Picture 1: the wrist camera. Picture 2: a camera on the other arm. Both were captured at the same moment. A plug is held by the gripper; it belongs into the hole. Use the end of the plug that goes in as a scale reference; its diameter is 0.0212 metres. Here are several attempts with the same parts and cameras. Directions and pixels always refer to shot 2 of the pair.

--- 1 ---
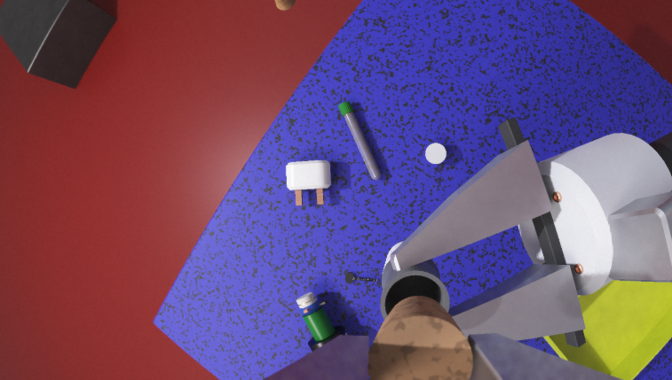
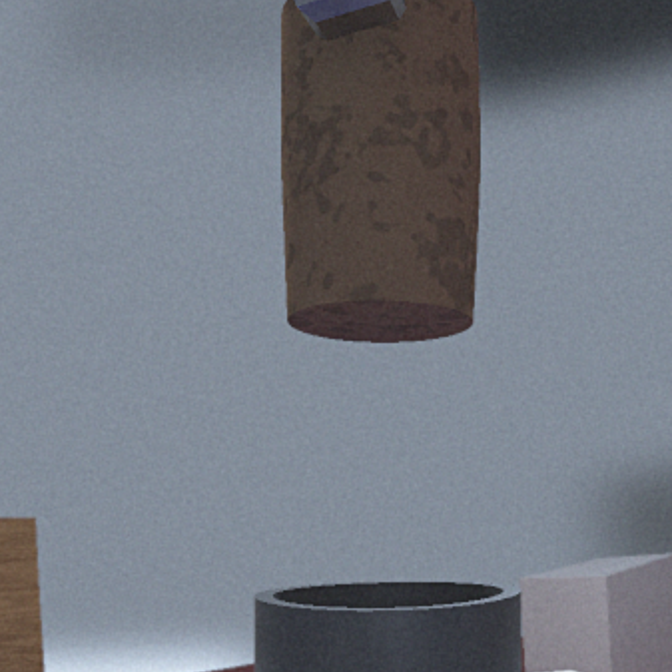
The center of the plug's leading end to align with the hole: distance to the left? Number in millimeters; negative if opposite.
-0.2

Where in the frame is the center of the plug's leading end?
(380, 323)

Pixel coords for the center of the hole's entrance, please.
(387, 593)

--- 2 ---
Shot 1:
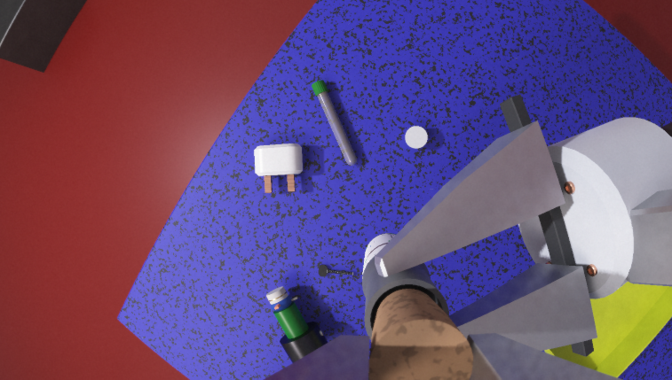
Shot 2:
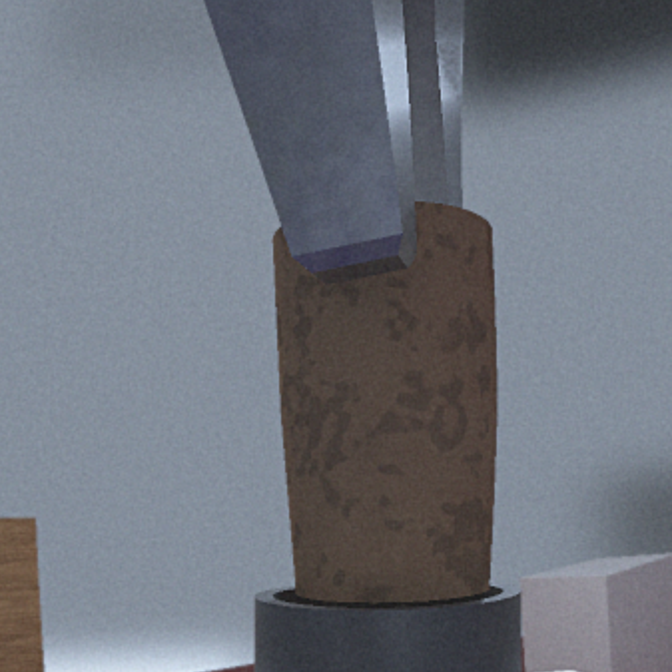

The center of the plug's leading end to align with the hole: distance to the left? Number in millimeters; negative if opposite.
+0.5

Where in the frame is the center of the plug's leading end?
(392, 591)

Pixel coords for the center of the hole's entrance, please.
(387, 593)

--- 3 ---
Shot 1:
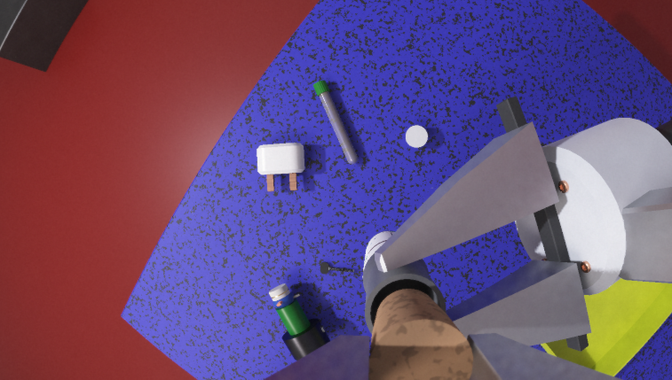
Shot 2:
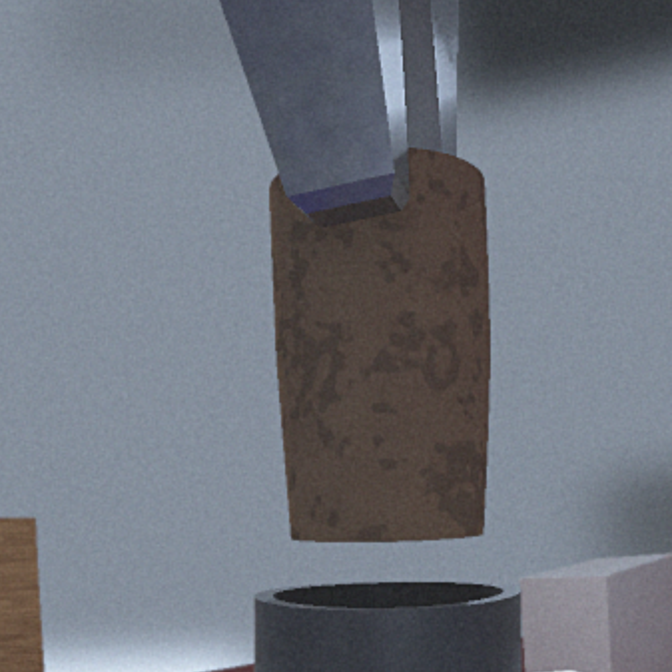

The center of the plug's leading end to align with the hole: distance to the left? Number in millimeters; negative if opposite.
0.0

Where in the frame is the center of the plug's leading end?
(387, 537)

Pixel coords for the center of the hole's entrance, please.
(387, 593)

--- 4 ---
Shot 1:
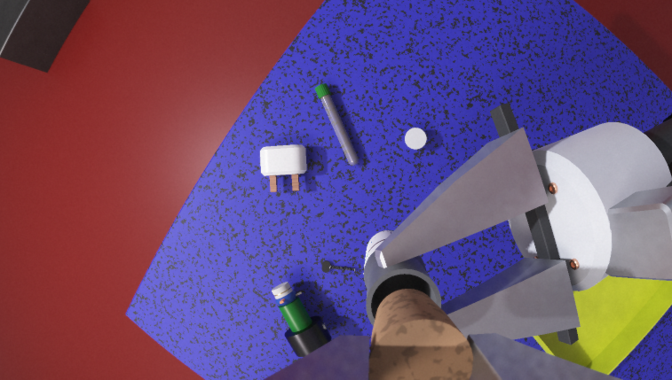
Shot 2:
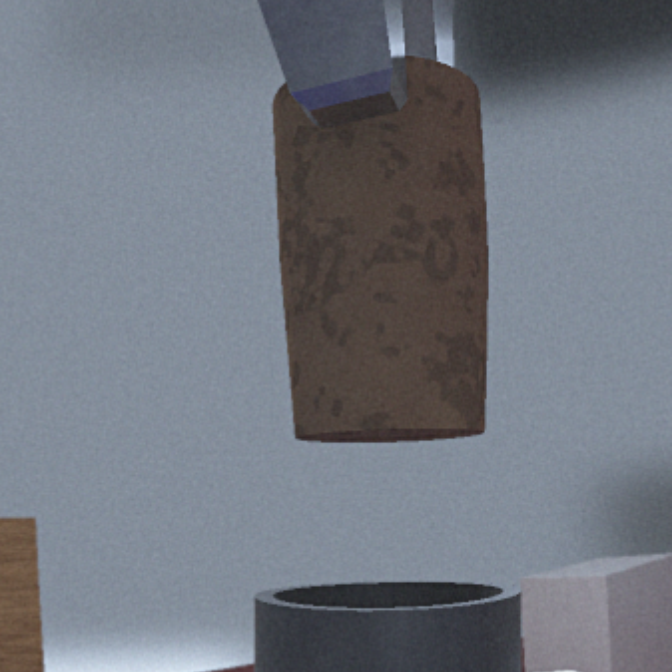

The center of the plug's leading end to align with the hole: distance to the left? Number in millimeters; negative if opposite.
+0.4

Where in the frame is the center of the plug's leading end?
(390, 436)

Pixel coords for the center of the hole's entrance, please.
(387, 593)

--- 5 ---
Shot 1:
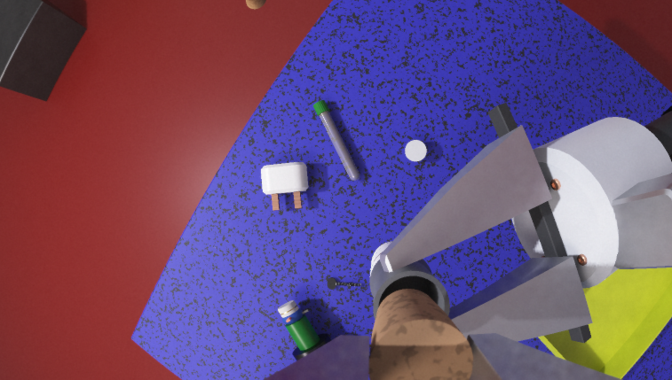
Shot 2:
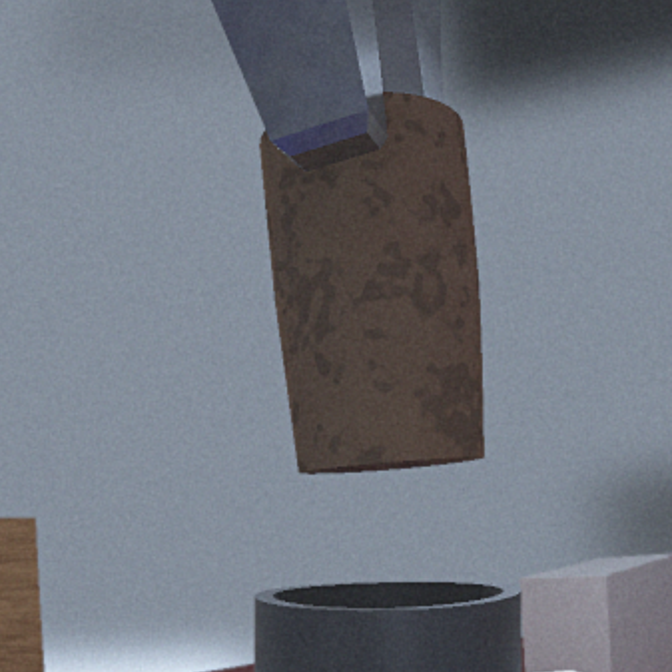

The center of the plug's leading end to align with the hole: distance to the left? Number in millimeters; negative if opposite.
+0.5

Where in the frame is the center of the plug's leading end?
(391, 466)

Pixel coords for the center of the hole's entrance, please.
(387, 593)
